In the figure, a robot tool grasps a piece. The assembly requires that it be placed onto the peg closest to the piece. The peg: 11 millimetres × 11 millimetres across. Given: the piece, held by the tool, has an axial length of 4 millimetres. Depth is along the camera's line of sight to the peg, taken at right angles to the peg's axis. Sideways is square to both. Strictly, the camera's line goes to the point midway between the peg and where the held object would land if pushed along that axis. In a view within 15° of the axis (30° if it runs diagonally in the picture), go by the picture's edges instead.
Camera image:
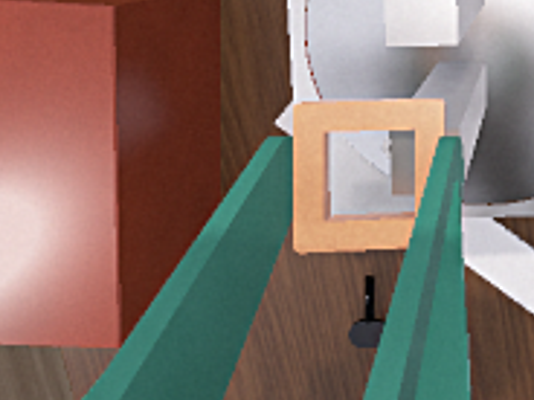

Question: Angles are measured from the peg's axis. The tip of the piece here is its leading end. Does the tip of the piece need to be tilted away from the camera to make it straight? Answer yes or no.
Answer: no
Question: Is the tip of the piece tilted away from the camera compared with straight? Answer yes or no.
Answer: yes
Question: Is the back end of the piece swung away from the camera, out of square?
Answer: No
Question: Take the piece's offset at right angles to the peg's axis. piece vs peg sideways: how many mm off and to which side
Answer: 6.3 mm, left
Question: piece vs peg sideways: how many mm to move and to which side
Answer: 6.3 mm, right
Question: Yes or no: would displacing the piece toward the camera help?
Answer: Yes
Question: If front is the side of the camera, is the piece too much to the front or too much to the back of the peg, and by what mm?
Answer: Too much to the back, 4.0 mm.
